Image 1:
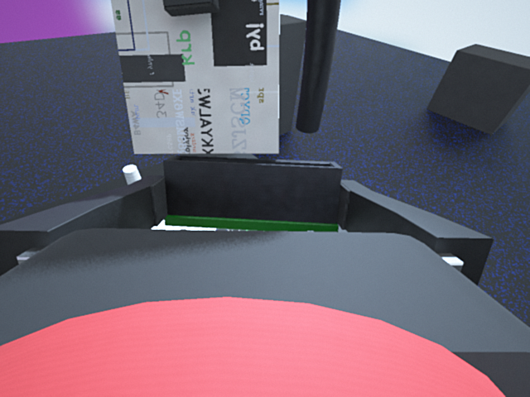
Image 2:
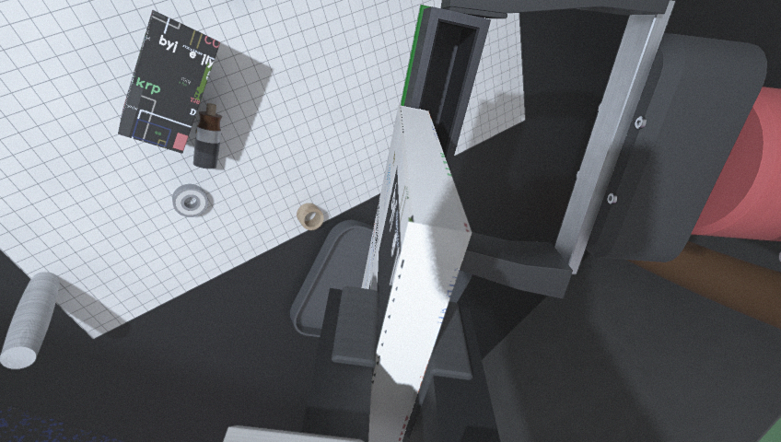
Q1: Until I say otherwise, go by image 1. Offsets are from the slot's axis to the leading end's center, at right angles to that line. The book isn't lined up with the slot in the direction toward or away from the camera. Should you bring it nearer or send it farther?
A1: Nearer
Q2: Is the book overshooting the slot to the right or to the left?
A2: left
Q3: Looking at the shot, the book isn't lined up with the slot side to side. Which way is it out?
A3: Left
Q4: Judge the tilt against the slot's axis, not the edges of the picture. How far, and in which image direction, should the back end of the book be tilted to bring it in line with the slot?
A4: 2° to the right
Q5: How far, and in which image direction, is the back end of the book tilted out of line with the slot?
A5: 2° to the left
